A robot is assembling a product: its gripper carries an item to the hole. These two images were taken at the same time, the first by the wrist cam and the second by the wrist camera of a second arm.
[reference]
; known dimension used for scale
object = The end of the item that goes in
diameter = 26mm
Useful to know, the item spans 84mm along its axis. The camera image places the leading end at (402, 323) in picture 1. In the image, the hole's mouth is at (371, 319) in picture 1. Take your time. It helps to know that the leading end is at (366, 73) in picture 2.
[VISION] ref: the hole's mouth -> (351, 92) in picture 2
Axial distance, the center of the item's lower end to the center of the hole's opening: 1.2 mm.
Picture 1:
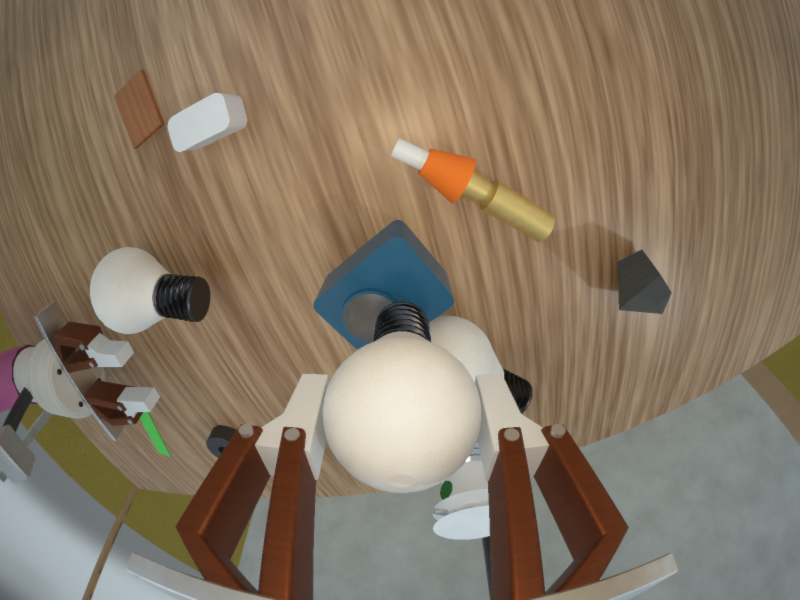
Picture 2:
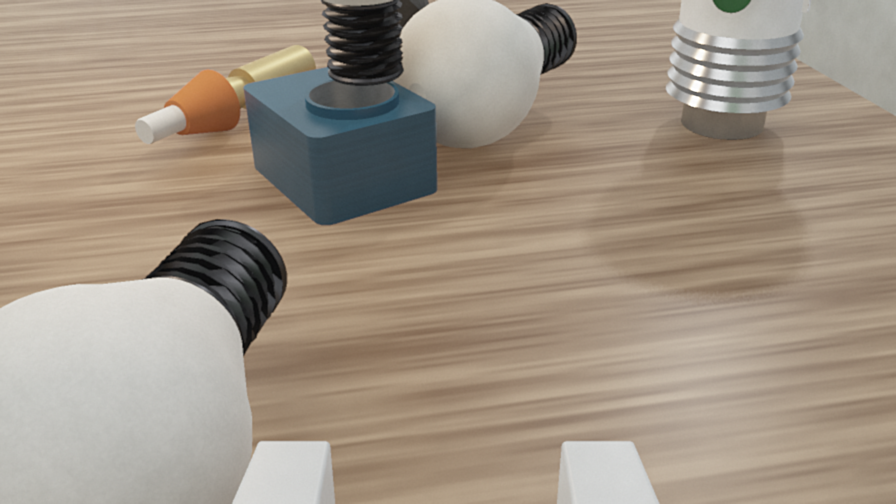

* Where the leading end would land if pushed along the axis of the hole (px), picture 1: (402, 322)
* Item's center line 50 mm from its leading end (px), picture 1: (402, 398)
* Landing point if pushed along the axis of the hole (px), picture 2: (366, 77)
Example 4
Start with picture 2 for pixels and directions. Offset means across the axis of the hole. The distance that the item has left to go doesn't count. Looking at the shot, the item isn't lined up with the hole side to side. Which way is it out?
Right
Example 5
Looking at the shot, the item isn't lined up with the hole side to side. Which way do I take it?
Left
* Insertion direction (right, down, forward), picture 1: [0.00, -0.48, 0.88]
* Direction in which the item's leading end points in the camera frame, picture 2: [0.01, 0.86, 0.51]
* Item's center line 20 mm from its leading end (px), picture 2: (362, 13)
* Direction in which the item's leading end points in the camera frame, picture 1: [0.00, -0.48, 0.88]
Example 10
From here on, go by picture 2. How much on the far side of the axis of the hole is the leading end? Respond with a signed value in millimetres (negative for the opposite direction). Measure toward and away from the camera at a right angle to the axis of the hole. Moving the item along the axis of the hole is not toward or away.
14
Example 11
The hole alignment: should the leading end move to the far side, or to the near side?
Near side
